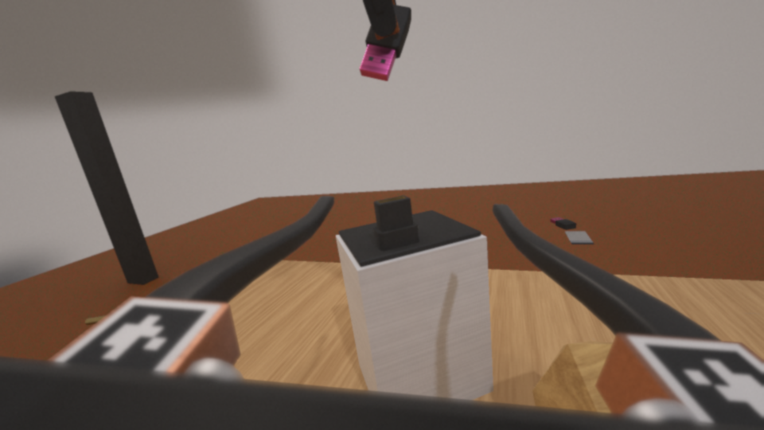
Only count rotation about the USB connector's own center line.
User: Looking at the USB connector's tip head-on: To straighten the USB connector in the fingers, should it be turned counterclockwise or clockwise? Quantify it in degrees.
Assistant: Clockwise, 12°

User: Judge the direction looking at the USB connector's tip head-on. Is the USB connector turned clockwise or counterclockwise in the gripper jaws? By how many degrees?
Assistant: Counterclockwise, 12°
